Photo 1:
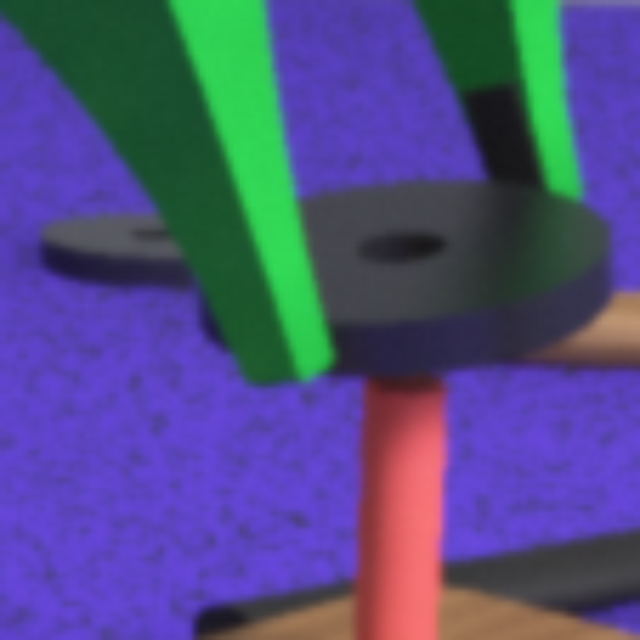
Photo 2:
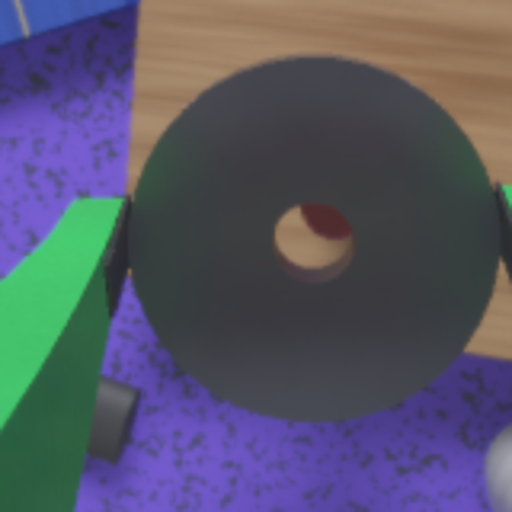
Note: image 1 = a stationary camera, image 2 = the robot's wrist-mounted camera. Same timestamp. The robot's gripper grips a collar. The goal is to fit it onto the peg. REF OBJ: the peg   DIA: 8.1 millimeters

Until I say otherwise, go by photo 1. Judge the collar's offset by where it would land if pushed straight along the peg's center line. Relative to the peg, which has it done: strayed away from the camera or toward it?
away
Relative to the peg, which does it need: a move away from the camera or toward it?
toward
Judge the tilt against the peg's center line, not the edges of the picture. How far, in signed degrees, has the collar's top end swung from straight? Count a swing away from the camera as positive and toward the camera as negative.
-8.8°
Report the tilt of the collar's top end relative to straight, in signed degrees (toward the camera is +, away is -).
+8.8°
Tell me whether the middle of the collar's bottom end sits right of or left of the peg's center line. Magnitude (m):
left, 0.0002 m
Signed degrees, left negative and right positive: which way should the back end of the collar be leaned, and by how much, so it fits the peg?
+6.6°
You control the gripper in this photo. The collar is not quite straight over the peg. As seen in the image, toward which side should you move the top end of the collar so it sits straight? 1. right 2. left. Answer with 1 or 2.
1
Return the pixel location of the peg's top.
[404, 379]
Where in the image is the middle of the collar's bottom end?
[405, 302]
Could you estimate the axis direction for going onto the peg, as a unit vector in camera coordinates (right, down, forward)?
[-0.02, 0.98, 0.20]
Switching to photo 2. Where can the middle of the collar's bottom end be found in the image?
[313, 229]
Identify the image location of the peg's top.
[332, 208]
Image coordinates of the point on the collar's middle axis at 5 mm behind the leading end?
[313, 241]
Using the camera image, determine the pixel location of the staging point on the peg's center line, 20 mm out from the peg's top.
[299, 250]
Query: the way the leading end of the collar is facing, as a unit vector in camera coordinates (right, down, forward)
[0.01, -0.09, 1.00]
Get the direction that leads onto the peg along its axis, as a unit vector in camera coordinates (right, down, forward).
[0.20, -0.08, 0.98]
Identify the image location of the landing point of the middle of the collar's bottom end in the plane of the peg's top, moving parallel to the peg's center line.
[324, 215]
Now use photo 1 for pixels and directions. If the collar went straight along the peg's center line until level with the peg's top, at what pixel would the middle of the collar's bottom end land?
[402, 376]
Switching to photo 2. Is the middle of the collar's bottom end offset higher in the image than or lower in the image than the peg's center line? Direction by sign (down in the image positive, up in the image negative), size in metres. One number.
0.0009
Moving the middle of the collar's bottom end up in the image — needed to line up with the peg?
yes
